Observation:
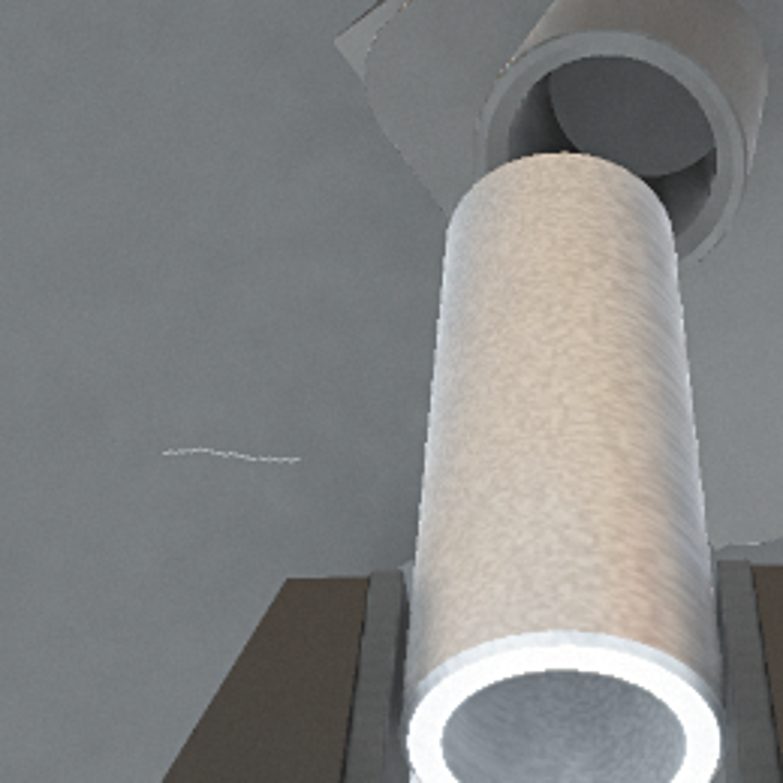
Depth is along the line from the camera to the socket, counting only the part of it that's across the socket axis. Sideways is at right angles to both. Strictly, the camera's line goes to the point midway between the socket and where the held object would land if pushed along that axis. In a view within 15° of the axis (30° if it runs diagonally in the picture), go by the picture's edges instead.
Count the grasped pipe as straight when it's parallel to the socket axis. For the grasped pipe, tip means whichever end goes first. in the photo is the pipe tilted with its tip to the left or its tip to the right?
left
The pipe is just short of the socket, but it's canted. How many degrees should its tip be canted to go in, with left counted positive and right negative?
-14°
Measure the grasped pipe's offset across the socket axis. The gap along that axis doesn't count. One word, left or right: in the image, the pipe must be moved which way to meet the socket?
right
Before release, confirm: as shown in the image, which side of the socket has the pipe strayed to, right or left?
Left
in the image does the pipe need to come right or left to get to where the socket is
right
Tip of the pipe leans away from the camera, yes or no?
No
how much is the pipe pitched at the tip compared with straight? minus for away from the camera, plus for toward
+6°
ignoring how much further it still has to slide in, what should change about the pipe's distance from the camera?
make it closer
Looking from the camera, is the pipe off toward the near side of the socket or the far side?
Far side
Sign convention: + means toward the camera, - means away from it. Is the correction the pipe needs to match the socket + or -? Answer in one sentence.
The correction is +.
